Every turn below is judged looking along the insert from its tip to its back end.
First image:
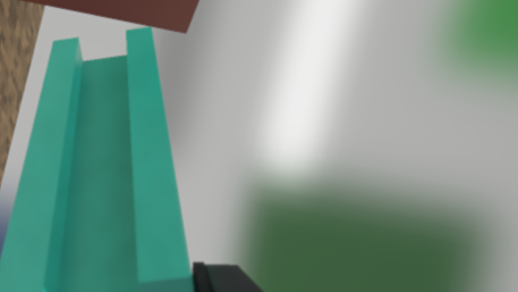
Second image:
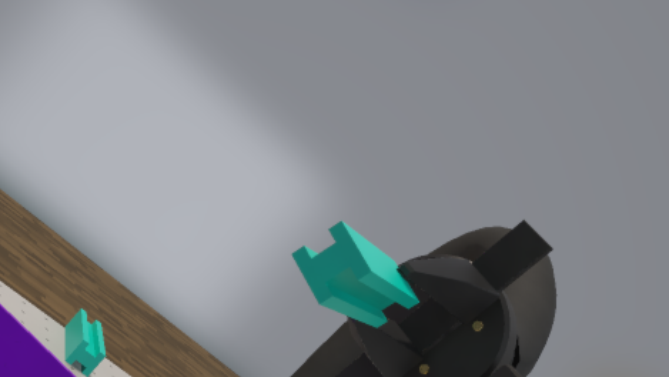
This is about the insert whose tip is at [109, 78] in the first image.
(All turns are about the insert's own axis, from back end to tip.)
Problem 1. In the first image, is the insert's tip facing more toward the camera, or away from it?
away
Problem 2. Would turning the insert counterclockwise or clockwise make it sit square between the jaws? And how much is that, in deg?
9° counterclockwise
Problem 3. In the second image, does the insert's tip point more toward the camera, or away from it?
toward
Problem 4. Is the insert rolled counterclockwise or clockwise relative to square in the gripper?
clockwise
